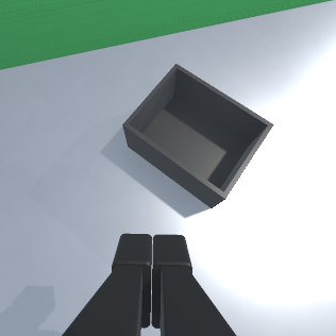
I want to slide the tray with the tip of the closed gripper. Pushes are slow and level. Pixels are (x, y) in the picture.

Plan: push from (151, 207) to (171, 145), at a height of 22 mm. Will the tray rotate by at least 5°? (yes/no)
yes
